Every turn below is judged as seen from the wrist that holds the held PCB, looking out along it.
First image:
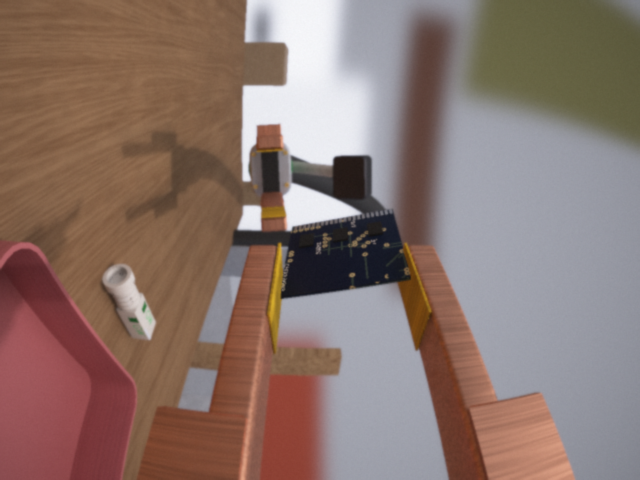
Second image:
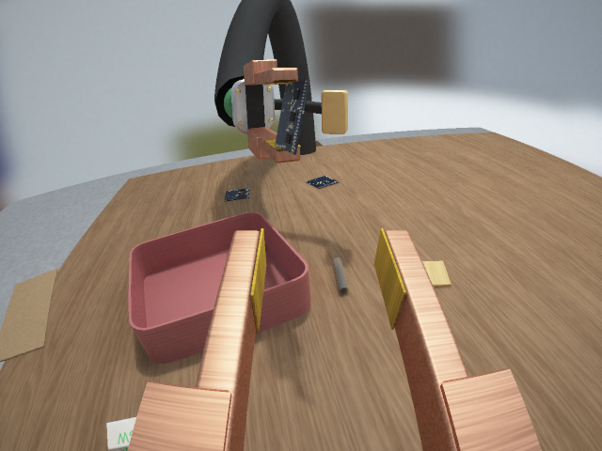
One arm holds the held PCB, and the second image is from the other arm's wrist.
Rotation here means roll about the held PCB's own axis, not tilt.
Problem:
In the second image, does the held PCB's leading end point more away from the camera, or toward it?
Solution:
Toward
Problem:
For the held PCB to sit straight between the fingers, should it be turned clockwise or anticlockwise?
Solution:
Clockwise
